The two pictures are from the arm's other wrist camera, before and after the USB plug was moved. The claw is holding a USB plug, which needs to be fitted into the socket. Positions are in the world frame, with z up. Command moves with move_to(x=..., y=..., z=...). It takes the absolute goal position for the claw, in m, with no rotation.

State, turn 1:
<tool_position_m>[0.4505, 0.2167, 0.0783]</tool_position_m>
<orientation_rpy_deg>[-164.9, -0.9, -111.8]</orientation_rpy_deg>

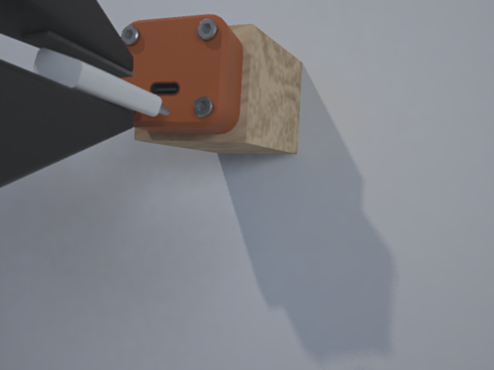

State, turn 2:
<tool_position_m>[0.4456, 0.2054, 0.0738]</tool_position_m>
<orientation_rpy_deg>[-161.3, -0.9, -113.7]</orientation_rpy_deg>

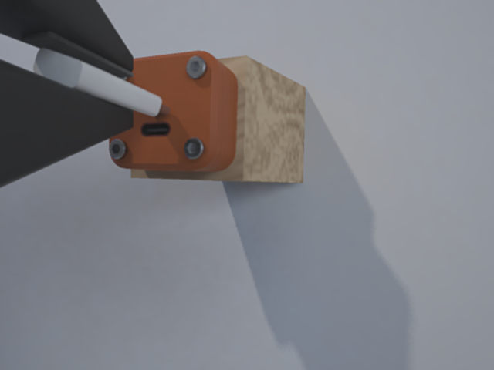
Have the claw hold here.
move_to(x=0.4456, y=0.2054, z=0.0738)
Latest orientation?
[-161.3, -0.9, -113.7]
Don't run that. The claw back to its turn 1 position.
move_to(x=0.4505, y=0.2167, z=0.0783)
